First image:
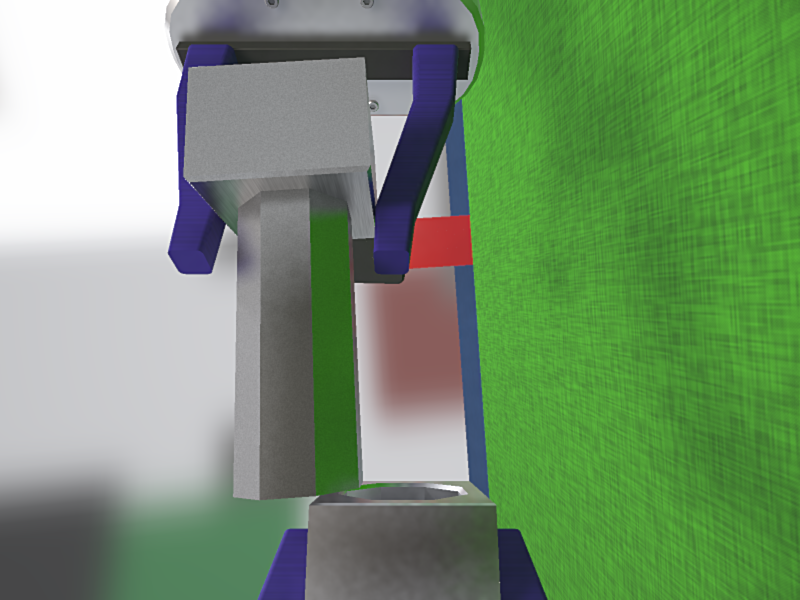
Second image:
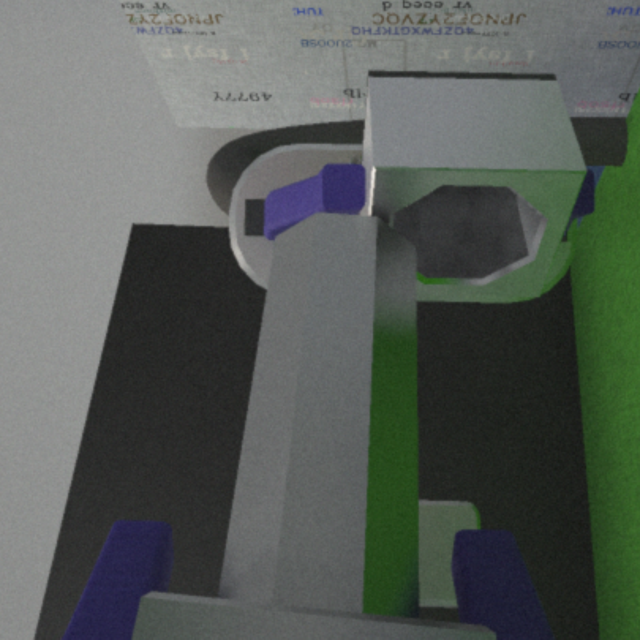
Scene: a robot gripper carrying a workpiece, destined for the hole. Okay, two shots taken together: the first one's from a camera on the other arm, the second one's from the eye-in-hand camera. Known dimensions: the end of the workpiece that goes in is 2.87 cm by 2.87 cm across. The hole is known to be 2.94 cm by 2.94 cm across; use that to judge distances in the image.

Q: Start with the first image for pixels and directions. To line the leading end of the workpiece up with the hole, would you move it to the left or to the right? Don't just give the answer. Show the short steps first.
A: Tip at (301, 489), hole at (402, 490)
Gap along the axis ≈ 1.1 mm
Pushed straight in, it lands at (301, 494)
Its miss has a component of 101.2 px to the left
Scale that way ≈ 4.08 px/mm
Offset = 101.2 / 4.08 = 24.8 mm
=> right

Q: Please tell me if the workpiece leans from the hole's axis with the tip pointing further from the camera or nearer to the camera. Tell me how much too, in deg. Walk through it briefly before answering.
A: If it were straight, the workpiece would be seen about 83° from end-on
It's seen about 84° from end-on
Its rear end leans 84 - 83 = 1° further from the camera, so its tip points nearer to the camera
=> 1 deg nearer

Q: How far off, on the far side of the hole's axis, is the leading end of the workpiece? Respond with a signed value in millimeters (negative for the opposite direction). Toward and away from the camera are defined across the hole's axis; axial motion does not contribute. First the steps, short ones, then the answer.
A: The first image: tip at (301, 489), hole at (402, 490)
The second image: tip at (344, 260), hole at (464, 238)
Let g be the gap along the axis, d the offset away from the first image's camera, and s the offset to the right in the first image
s ≈ -24.8 mm
In the first image it looks 0.3 mm out along the axis: 0.99 g + 0.13 d + 0.01 s = 0.3
In the second image it looks 1.1 mm out along the axis: 0.77 g - 0.63 d + 0.09 s = 1.1
Solving: g = 1.1 mm, d = -4.0 mm
=> -4.0

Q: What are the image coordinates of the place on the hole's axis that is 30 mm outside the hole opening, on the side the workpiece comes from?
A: (402, 371)

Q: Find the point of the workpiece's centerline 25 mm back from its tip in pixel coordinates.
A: (299, 384)

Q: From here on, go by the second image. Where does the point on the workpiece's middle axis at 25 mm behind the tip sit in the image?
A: (336, 365)

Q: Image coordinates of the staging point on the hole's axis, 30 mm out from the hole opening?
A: (484, 369)

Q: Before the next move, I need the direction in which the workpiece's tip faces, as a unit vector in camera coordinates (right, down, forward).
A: [0.09, -0.70, 0.70]

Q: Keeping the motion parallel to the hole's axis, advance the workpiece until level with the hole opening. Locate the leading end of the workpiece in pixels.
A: (344, 255)
